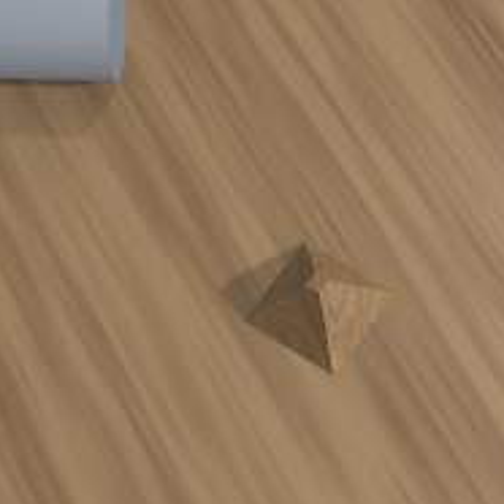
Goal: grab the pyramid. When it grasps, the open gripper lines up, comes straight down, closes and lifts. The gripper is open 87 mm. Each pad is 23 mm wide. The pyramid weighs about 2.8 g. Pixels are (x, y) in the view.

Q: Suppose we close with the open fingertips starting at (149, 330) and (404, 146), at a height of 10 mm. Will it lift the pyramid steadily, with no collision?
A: No
